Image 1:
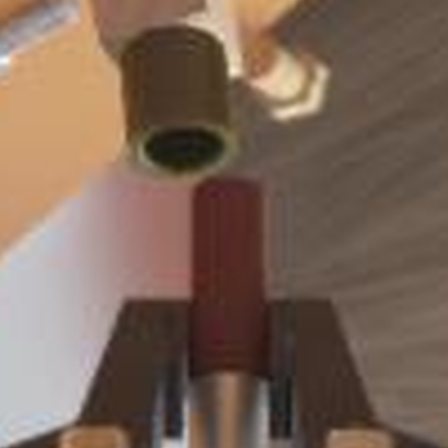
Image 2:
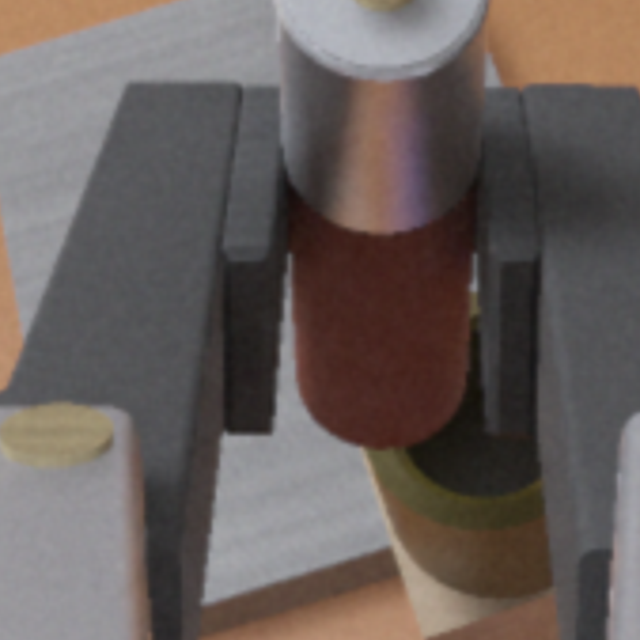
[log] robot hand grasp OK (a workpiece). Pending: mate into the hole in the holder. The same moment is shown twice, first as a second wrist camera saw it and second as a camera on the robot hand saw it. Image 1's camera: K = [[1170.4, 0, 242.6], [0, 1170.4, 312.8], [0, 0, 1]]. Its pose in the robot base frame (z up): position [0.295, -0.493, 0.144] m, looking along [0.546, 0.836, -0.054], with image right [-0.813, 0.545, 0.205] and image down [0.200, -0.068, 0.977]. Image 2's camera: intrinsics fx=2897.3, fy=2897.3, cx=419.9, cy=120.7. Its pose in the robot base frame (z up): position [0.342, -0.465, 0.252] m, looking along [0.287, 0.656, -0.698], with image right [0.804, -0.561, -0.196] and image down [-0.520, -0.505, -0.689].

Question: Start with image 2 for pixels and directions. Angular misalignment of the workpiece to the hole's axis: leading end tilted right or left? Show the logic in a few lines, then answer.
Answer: Leading end at (380, 374)
30 mm back along its center line: (382, 129)
If it were straight, that would be at (319, 179)
The difference has a component of 73.8 px right
At about 19.13 px/mm, that's 73.8 / 19.13 = 3.9 mm
Its rear end leans asin(3.9 / 30) = 7° that way, so its leading end points left
So: left
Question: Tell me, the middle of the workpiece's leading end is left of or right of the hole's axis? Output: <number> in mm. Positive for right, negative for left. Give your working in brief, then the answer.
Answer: Leading end at (380, 374), hole at (484, 408)
Gap along the axis ≈ 6.9 mm
Pushed straight in, it lands at (392, 410)
Its miss has a component of 89.4 px left
Scale that way ≈ 15.75 px/mm
Offset = 89.4 / 15.75 = 5.7 mm
So: -5.7
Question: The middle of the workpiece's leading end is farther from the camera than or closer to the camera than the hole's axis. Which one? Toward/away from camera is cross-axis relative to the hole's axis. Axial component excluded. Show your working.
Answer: Image 2: leading end at (380, 374), hole at (484, 408)
Image 1: leading end at (228, 189), hole at (182, 151)
Let g be the gap along the axis, d the offset away from image 2's camera, and s the offset to the right in image 2
s ≈ -5.7 mm
In image 2 it looks 3.5 mm out along the axis: 0.33 g + 0.94 d + 0.04 s = 3.5
In image 1 it looks 6.0 mm out along the axis: 0.86 g + 0.5 d + 0.12 s = 6.0
Solving: g = 6.9 mm, d = 1.6 mm
So: farther
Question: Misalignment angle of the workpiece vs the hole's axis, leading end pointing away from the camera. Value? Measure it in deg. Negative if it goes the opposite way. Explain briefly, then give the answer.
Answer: If it were straight, the workpiece would be seen about 21° from end-on
It's seen about 25° from end-on
Its rear end leans 25 - 21 = 4° farther from the camera, so its leading end points closer to the camera
So: -4
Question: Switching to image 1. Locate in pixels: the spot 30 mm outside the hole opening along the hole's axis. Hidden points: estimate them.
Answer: (202, 344)
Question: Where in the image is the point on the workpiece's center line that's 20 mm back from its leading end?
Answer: (227, 325)
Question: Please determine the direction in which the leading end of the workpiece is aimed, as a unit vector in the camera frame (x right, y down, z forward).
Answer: [0.00, -0.95, 0.30]
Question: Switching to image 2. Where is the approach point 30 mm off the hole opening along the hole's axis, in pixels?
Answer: (443, 227)
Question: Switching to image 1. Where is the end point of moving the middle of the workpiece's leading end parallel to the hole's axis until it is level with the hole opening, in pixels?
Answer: (223, 147)
